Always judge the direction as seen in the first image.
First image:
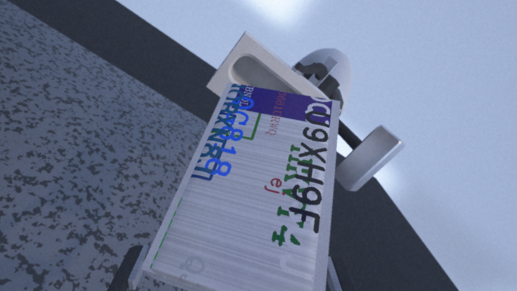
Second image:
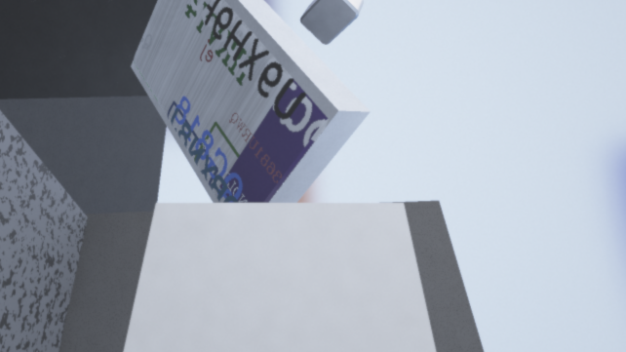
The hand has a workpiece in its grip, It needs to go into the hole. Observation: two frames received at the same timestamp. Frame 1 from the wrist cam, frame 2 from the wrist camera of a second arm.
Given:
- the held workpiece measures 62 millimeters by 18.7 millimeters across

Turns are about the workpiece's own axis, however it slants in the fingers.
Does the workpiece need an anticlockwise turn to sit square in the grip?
No
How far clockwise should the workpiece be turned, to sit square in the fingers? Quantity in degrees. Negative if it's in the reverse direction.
+3.6
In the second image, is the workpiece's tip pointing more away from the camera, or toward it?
Toward
